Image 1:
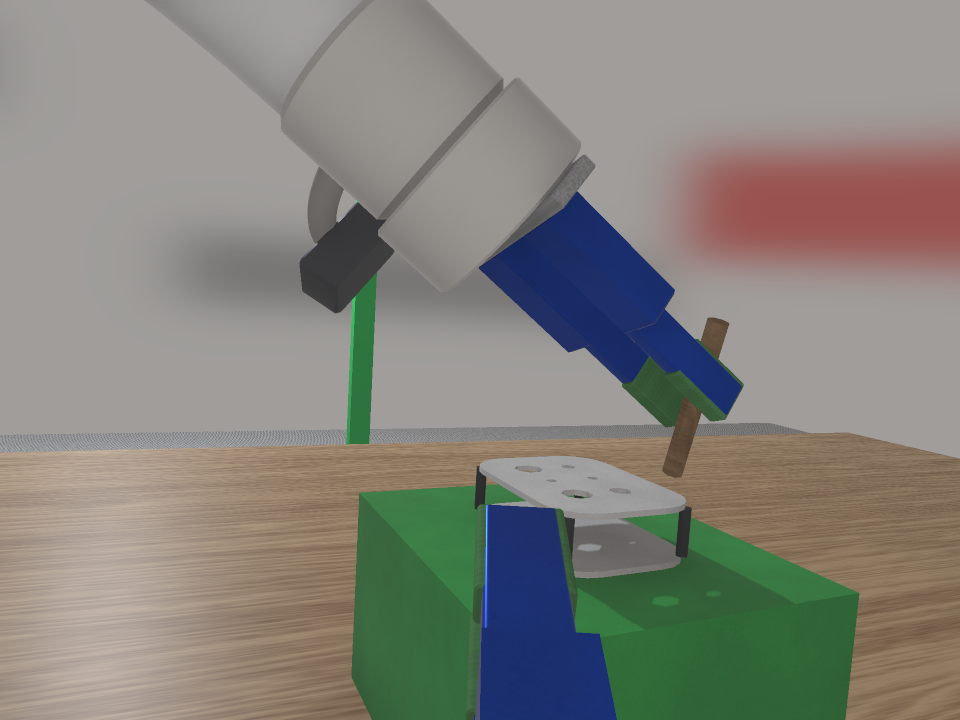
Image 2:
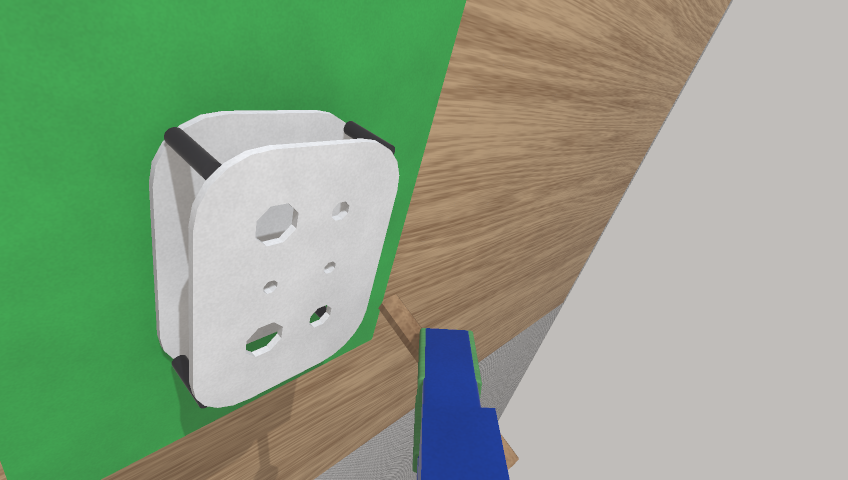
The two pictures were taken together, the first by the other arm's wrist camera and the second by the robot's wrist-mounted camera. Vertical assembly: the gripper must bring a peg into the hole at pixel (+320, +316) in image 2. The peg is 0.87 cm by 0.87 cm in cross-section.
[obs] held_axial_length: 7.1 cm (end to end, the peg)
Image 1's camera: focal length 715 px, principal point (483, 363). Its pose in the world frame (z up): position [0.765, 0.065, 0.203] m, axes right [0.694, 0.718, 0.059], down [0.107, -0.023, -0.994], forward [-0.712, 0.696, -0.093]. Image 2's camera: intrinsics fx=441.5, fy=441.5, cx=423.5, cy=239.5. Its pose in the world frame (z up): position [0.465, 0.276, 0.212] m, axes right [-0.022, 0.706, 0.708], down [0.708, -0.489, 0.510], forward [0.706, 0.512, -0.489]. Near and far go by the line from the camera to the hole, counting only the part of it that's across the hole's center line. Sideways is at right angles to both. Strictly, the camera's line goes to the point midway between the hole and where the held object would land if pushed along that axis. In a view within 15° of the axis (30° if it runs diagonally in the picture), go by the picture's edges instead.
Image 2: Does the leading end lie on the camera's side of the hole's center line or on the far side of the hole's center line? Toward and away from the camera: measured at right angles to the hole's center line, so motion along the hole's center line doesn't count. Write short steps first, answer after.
Image 2: leading end at (388, 301), hole at (320, 316)
Image 1: leading end at (672, 472), hole at (620, 490)
Let g be the gap along the axis, d the offset away from image 2's camera, and s the offset downward in image 2
s ≈ -20.4 mm
In image 2 it looks 14.4 mm out along the axis: 0.84 g + 0.54 d + 0.04 s = 14.4
In image 1 it looks 21.7 mm across the axis (right is positive): 0.98 d - 0.21 s = 21.7
Solving: g = 6.7 mm, d = 17.8 mm
=> Far side

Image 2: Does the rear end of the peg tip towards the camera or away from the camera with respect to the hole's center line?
Away

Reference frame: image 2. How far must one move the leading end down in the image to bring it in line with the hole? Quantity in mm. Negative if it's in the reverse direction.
20.4

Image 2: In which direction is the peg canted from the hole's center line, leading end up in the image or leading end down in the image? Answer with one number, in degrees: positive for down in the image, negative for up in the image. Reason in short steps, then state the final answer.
Leading end at (388, 301)
50 mm back along its center line: (469, 413)
If it were straight, that would be at (488, 388)
The difference has a component of 29.8 px down in the image
At about 2.98 px/mm, that's 29.8 / 2.98 = 10.0 mm
Its rear end leans asin(10.0 / 50) = 12° that way, so its leading end points up in the image
=> -12
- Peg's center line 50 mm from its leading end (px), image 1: (704, 368)
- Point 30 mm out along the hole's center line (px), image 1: (625, 421)
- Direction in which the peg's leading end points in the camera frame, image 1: [-0.17, 0.92, 0.36]
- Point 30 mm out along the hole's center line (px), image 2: (376, 372)
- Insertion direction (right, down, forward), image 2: [-0.71, -0.51, 0.49]
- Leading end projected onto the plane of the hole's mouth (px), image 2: (376, 292)
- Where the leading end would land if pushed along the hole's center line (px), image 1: (670, 487)

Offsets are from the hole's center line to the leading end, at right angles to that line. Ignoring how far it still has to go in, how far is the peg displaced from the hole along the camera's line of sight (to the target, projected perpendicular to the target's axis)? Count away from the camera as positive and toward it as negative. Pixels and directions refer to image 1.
+16.9 mm

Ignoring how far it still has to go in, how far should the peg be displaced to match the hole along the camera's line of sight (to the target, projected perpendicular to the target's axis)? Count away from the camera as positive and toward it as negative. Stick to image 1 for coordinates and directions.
-16.9 mm
